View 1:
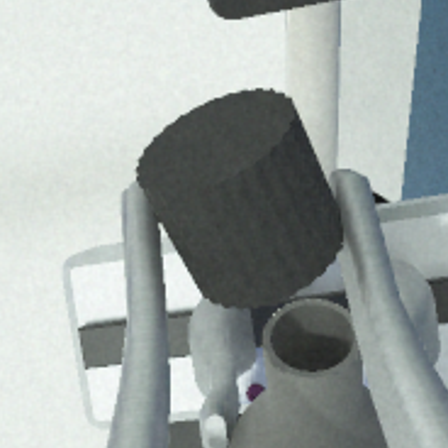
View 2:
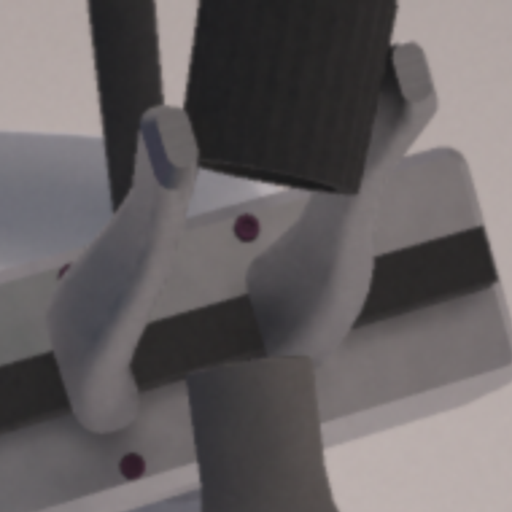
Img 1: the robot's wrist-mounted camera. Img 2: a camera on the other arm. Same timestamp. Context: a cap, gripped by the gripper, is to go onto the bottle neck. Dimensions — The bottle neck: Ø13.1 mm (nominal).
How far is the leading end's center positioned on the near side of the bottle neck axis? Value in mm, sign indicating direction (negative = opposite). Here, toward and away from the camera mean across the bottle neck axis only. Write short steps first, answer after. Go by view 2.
View 2: leading end at (267, 176), bottle neck at (248, 365)
View 1: leading end at (269, 252), bottle neck at (311, 337)
Let g be the gap along the axis, d the offset away from view 2's camera, and s the offset to the right in view 2
s ≈ 4.3 mm
In view 2 it looks 17.6 mm out along the axis: 1.0 g - 0.07 d = 17.6
In view 1 it looks 9.9 mm out along the axis: 0.59 g - 0.8 d + 0.07 s = 9.9
Solving: g = 17.7 mm, d = 1.0 mm
Answer: -1.0
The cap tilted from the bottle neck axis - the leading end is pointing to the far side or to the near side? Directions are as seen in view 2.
far side
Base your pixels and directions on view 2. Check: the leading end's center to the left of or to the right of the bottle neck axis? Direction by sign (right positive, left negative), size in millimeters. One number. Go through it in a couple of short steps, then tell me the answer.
Leading end at (267, 176), bottle neck at (248, 365)
Gap along the axis ≈ 17.7 mm
Pushed straight on, it lands at (289, 360)
Its miss has a component of 41.8 px right
Scale that way ≈ 9.82 px/mm
Offset = 41.8 / 9.82 = 4.3 mm
Answer: 4.3
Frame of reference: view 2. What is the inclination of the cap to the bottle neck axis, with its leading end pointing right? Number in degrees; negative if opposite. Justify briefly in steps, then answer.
Leading end at (267, 176)
10 mm back along its center line: (287, 63)
If it were straight, that would be at (254, 67)
The difference has a component of 33.2 px right
At about 10.46 px/mm, that's 33.2 / 10.46 = 3.2 mm
Its tail end leans asin(3.2 / 10) = 19° that way, so its leading end points left
Answer: -19
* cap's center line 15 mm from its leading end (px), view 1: (217, 148)
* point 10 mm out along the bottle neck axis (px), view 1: (309, 287)
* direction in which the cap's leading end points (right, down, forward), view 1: [0.42, 0.73, 0.53]
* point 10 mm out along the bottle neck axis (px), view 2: (235, 262)
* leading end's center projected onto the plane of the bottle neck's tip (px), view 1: (278, 343)
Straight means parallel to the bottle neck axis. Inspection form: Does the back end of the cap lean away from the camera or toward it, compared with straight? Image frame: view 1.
The back end leans 11° away from the camera.
